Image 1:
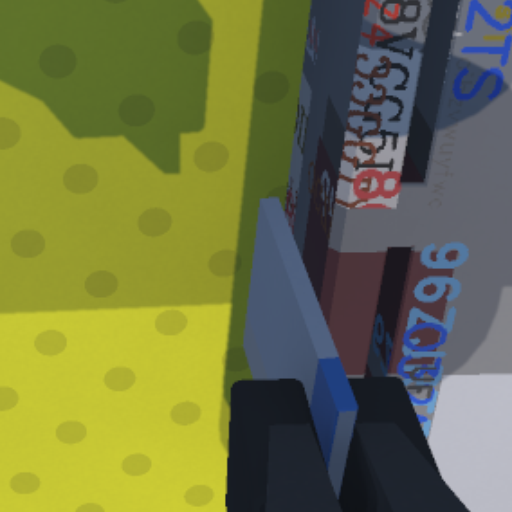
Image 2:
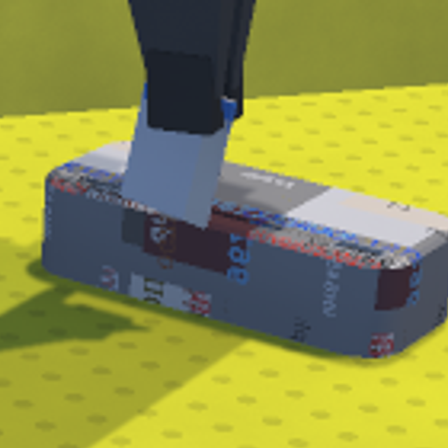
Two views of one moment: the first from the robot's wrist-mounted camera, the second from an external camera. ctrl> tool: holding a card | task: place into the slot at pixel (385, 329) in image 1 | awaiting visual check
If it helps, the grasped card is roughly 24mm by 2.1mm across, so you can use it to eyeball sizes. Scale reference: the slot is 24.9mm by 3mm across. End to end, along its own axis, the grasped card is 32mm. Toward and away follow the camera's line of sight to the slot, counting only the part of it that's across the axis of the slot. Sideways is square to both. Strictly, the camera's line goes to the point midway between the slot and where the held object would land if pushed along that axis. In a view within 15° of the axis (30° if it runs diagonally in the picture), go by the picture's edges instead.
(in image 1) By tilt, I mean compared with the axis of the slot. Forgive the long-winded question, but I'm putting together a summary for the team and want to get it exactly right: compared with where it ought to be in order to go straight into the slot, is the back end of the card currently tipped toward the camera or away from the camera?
Away
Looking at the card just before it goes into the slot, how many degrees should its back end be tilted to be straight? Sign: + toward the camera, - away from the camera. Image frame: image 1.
+9°
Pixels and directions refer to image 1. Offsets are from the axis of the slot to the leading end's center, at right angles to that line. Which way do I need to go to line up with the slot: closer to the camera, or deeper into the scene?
Deeper into the scene.
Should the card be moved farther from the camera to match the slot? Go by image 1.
Yes
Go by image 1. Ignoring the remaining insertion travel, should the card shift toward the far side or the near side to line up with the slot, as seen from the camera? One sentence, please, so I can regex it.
It should shift toward the far side.
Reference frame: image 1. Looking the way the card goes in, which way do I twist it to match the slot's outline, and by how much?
Clockwise, 2°
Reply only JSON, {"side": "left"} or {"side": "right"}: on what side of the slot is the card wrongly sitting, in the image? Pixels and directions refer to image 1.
{"side": "left"}
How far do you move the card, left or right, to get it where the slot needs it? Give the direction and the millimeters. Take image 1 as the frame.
12.3 mm right
